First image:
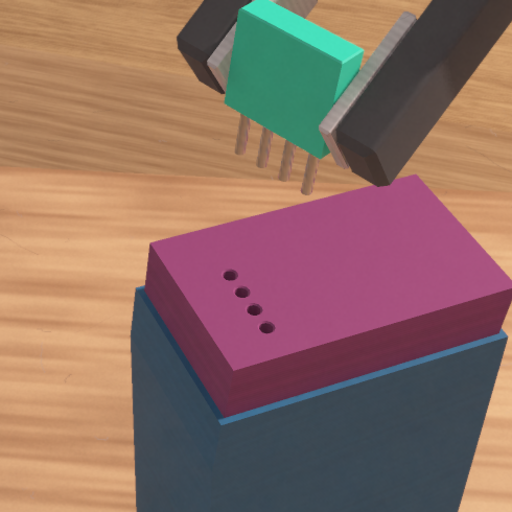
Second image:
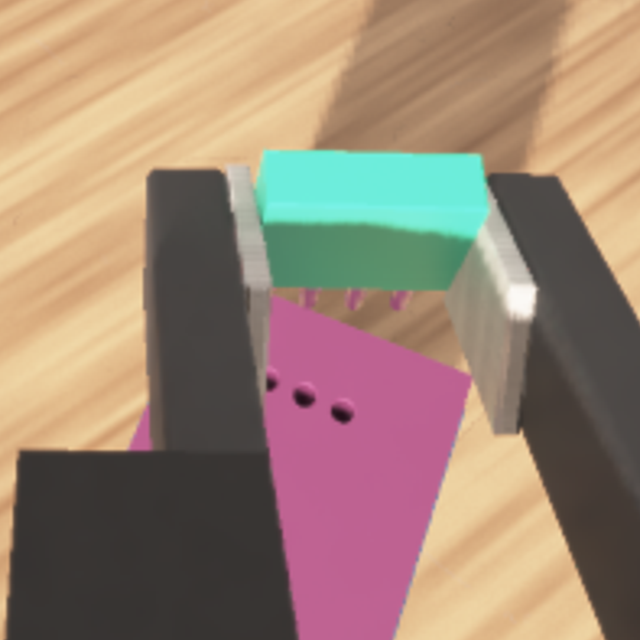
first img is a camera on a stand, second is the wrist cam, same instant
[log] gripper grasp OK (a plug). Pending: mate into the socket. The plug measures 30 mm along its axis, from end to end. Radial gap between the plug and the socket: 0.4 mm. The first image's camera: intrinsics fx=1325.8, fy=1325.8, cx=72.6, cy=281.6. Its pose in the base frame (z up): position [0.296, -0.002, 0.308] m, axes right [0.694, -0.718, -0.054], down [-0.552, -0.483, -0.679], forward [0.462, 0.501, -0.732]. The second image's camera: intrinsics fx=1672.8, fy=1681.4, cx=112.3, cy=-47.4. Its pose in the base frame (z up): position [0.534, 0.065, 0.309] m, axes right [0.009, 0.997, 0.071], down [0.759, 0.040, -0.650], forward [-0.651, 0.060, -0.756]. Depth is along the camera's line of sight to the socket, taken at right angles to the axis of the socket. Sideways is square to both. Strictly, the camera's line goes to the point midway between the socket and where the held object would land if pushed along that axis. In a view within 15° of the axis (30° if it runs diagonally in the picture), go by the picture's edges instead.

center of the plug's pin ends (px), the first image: (272, 171)
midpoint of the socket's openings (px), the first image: (247, 300)
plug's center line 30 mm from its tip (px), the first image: (300, 29)
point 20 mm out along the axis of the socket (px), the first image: (262, 224)
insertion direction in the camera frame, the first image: [-0.04, 0.71, 0.70]
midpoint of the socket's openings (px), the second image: (286, 387)
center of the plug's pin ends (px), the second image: (329, 300)
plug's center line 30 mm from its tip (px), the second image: (375, 179)
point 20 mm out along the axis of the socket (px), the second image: (305, 324)
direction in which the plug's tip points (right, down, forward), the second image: [-0.04, 0.56, 0.83]
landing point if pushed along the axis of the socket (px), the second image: (296, 401)
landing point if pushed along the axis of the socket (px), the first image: (248, 292)
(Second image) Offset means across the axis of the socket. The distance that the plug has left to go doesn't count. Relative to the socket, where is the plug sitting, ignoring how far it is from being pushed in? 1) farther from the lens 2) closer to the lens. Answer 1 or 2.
2
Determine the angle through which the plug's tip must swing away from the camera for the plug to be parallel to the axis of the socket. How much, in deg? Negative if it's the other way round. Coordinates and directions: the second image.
-1
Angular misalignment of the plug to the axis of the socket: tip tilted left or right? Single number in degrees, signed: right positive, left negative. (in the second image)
-1
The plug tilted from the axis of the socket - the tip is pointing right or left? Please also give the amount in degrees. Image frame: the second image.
left, 1 degree
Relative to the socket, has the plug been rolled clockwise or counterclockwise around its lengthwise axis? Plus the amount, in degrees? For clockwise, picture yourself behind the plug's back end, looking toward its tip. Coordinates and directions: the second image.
counterclockwise, 23 degrees
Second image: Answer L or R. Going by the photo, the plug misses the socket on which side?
R
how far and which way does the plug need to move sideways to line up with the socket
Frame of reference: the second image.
1.8 mm left
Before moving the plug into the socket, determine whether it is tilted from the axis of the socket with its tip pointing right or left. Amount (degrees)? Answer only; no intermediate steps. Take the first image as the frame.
0 degrees
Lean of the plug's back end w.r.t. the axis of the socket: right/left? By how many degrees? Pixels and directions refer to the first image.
0 degrees
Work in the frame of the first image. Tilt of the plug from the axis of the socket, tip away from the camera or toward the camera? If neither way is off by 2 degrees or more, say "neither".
neither
